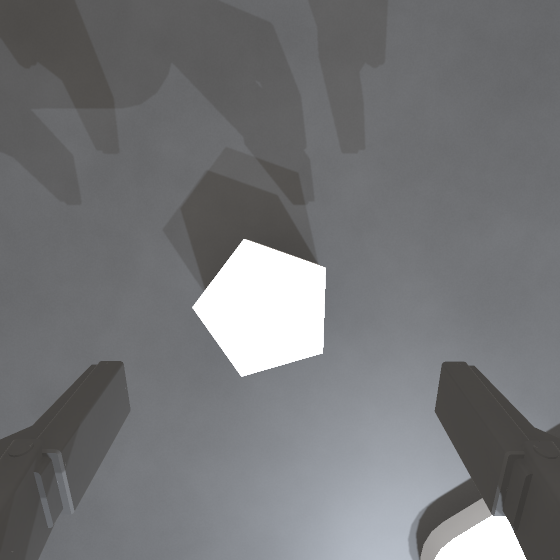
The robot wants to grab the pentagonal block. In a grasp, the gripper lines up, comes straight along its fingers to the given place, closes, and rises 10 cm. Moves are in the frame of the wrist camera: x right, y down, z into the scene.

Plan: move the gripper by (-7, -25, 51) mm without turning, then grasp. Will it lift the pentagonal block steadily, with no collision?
Yes

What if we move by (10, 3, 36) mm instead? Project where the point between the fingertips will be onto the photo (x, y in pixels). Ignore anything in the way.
(307, 371)

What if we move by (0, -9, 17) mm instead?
(281, 348)

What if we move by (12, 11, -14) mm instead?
(326, 443)

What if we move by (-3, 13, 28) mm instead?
(272, 402)
